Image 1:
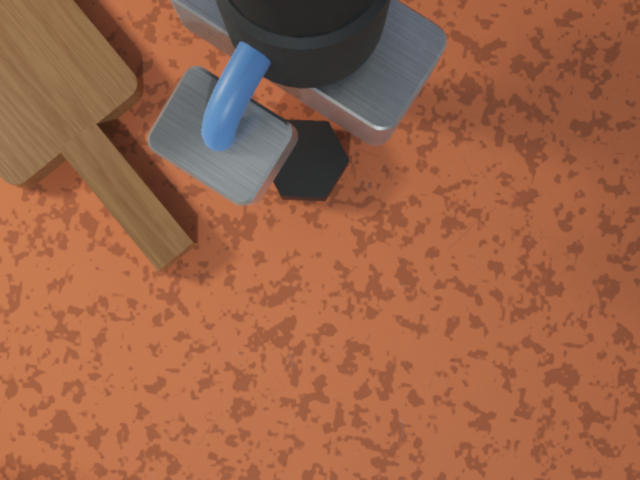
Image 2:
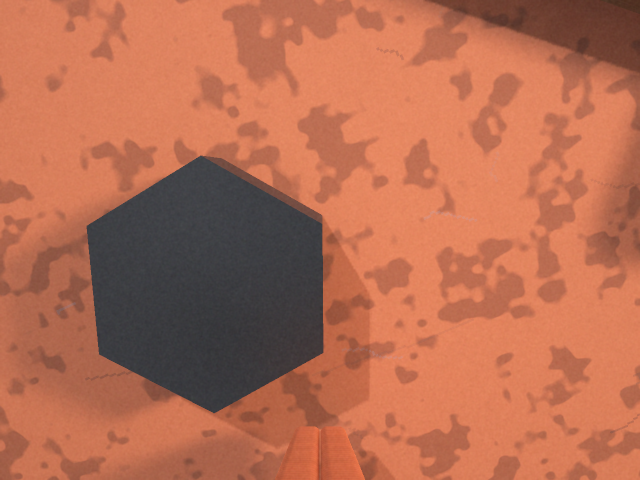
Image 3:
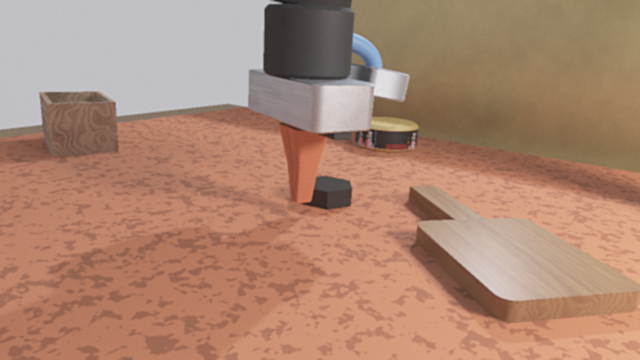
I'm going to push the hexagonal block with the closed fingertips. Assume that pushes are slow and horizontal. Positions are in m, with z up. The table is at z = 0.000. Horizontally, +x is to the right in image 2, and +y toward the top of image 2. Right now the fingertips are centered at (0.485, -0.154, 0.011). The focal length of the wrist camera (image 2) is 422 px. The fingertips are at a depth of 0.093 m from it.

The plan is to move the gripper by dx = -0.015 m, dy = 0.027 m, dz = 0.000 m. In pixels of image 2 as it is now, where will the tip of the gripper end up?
(250, 338)

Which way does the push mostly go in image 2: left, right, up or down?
up

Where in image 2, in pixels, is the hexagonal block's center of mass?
(218, 280)

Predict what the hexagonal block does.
It slides along with almost no turn.
